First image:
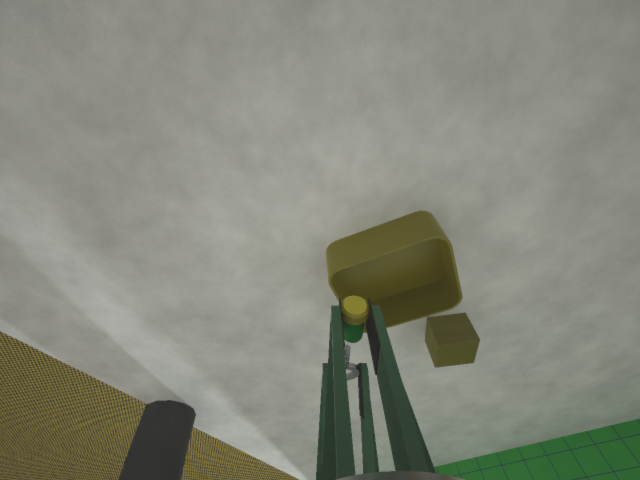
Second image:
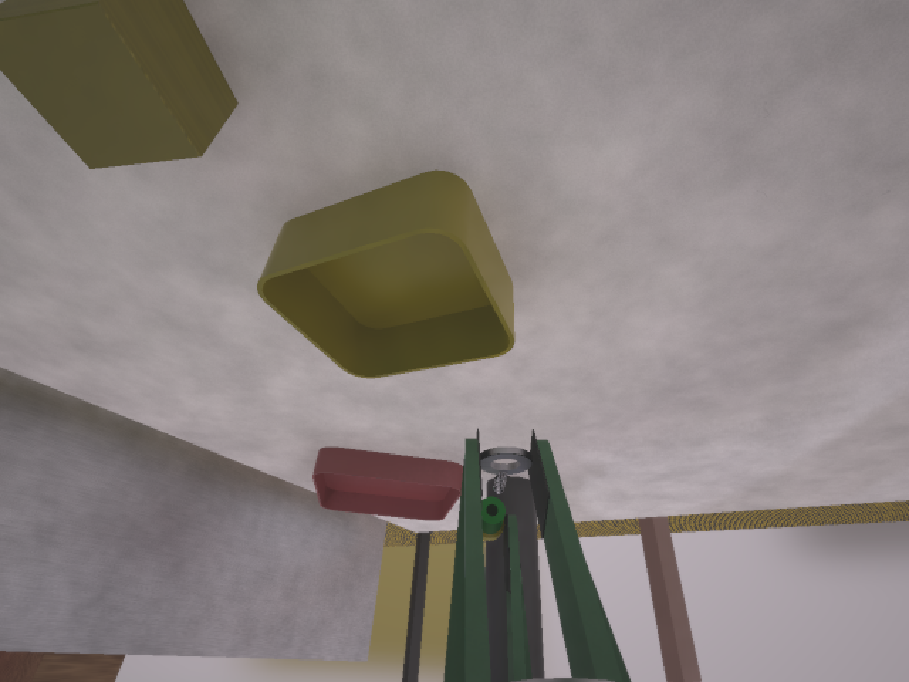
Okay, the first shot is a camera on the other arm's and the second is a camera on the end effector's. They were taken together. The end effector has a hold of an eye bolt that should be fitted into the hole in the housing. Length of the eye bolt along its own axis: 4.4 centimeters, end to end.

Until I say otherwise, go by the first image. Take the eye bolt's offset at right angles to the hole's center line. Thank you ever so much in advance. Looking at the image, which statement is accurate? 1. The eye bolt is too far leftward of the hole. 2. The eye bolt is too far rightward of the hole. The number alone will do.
1
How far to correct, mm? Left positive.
-2.2 mm
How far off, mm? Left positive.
2.2 mm
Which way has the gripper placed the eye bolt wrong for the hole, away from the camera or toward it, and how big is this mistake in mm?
Away from the camera, 2.8 mm.
